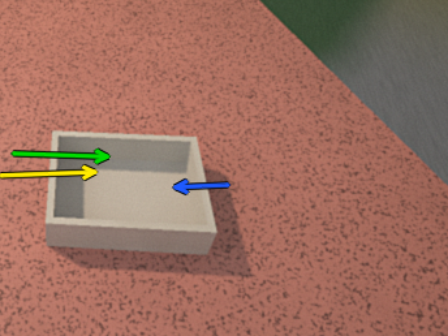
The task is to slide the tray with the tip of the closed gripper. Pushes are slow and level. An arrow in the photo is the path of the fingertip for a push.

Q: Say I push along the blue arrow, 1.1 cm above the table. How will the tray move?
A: It slides along with almost no turn.
